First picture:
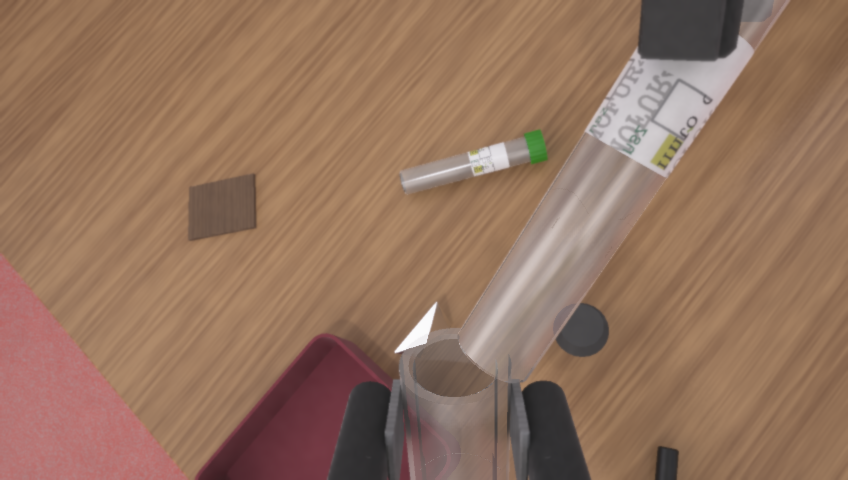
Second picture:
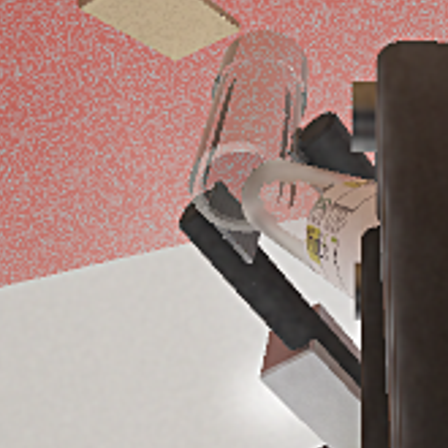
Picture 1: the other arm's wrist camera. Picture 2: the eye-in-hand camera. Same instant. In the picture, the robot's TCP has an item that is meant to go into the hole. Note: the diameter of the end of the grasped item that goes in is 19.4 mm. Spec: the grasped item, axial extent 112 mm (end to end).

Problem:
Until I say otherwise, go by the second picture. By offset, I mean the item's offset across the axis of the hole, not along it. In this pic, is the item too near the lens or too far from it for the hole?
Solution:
Too near
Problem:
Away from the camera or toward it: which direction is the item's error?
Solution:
Toward the camera.
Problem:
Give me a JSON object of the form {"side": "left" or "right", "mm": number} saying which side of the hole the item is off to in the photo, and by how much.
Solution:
{"side": "right", "mm": 9}
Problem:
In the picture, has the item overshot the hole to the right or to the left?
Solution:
It has overshot to the right.
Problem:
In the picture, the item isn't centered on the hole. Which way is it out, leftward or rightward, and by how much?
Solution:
Rightward, 9 mm
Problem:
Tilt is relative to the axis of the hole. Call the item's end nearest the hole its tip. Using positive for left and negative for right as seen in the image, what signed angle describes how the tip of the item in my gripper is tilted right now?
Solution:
13.8°
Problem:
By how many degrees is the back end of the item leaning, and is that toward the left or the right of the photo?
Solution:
13.8°, toward the right.
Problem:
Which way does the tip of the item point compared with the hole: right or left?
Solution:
Left
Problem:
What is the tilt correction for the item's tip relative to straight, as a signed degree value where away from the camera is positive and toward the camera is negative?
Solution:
-30.4°
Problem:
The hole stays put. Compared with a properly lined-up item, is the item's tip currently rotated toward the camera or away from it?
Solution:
The tip is rotated 30.4° away from the camera.
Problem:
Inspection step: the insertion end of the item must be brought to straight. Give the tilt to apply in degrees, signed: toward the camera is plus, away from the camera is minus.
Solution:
30.4°
